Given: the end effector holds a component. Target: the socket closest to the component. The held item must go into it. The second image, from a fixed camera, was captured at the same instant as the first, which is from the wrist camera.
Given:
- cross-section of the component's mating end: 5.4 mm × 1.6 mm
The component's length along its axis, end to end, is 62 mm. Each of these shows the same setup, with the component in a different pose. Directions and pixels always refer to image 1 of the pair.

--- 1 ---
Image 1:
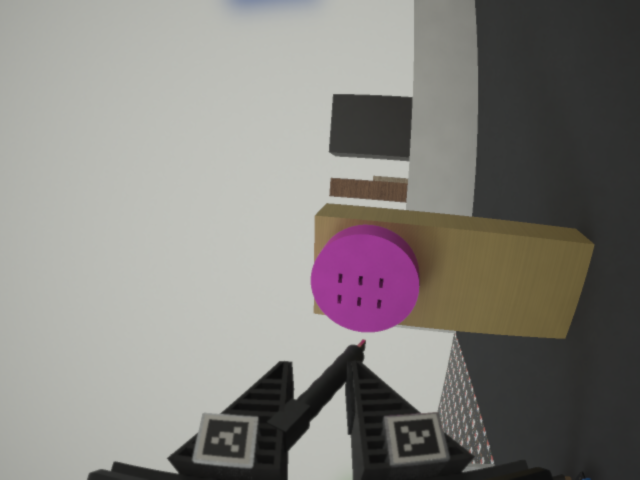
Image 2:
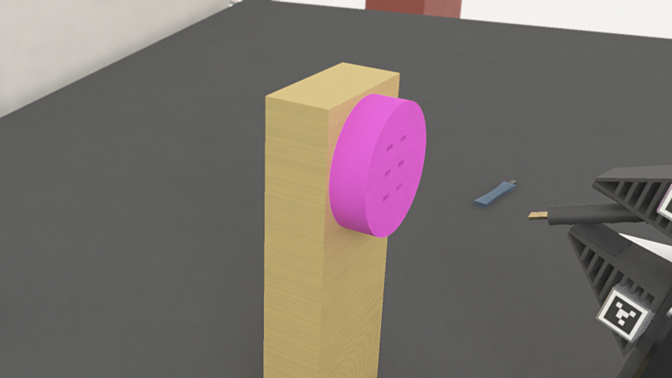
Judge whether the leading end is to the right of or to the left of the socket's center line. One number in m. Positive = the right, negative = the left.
-0.001

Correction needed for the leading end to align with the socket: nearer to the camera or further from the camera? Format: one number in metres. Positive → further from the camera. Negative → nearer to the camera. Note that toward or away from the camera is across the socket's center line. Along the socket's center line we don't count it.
0.001

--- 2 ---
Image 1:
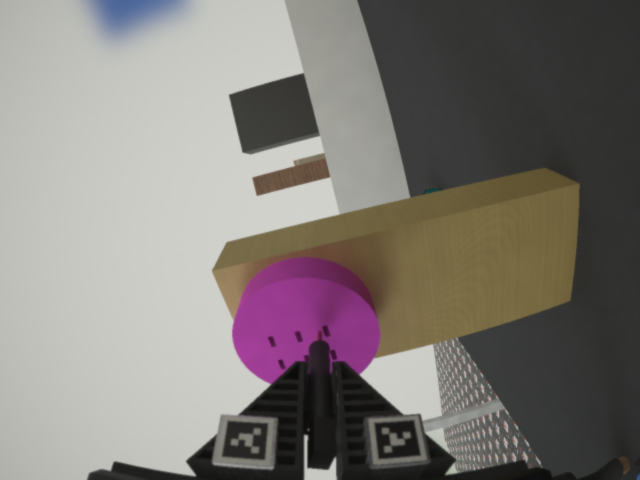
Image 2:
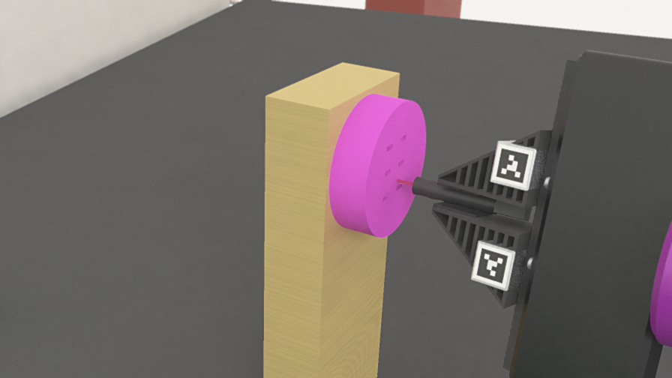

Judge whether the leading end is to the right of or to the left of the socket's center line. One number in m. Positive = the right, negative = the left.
-0.003

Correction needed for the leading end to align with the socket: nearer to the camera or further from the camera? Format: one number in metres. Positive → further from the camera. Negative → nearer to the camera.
-0.002
